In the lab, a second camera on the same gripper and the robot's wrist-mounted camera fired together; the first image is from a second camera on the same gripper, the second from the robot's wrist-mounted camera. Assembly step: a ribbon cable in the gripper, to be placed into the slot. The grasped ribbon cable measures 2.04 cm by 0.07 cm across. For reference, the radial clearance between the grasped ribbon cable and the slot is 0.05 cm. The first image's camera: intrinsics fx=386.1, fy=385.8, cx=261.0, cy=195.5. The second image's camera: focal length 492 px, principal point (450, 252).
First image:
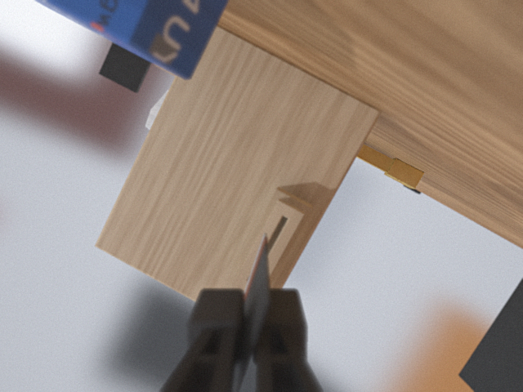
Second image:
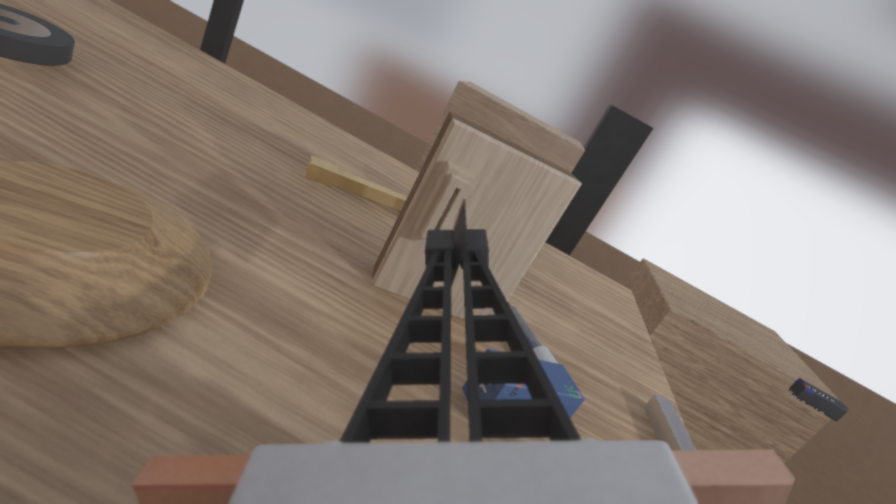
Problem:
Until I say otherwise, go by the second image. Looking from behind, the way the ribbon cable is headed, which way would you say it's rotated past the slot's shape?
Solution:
Counterclockwise.

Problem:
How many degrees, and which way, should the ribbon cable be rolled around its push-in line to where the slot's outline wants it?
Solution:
9.5° clockwise.

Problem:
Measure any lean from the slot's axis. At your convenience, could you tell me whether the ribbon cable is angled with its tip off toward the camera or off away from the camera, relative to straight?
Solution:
Away

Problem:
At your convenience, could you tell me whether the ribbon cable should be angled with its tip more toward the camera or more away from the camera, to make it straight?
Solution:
Toward

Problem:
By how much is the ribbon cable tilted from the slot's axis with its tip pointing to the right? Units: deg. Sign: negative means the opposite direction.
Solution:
4.9

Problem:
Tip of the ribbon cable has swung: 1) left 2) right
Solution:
2

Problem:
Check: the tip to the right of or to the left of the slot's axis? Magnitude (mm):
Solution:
3.0 mm right

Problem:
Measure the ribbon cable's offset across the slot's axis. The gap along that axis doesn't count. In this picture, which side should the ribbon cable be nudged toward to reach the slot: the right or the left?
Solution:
It should be nudged toward the left.

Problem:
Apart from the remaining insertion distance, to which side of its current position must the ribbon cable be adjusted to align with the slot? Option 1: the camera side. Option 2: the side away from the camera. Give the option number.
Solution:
2

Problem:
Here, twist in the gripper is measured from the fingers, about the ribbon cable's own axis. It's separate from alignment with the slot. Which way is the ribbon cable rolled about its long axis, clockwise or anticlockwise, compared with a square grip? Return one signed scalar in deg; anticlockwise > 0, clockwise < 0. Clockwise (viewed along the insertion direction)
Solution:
-18.4
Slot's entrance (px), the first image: (267, 250)
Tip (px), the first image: (252, 270)
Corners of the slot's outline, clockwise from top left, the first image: (282, 215), (288, 218), (252, 283), (247, 280)
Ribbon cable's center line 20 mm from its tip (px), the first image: (250, 303)
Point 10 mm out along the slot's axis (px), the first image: (264, 259)
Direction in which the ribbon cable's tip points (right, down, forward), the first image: [0.00, -0.13, 0.99]
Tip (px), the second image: (455, 220)
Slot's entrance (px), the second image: (445, 212)
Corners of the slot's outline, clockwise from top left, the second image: (456, 187), (460, 189), (436, 235), (432, 233)
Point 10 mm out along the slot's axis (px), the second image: (447, 221)
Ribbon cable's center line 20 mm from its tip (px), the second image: (456, 241)
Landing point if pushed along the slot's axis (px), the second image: (452, 207)
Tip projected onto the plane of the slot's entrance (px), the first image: (258, 256)

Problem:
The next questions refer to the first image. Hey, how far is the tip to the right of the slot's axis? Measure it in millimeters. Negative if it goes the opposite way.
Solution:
-1.9

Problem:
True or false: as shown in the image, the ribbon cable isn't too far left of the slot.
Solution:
False
